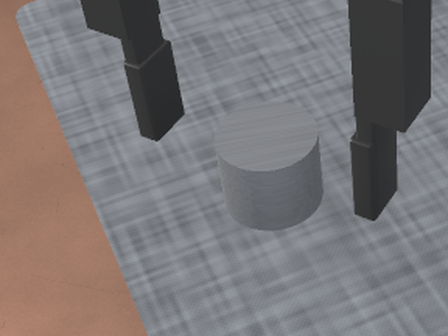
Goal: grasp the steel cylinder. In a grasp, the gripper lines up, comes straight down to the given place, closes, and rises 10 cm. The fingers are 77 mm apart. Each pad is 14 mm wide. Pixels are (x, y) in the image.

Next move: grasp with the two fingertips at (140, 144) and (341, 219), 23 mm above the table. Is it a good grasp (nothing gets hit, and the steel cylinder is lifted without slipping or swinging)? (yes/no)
no
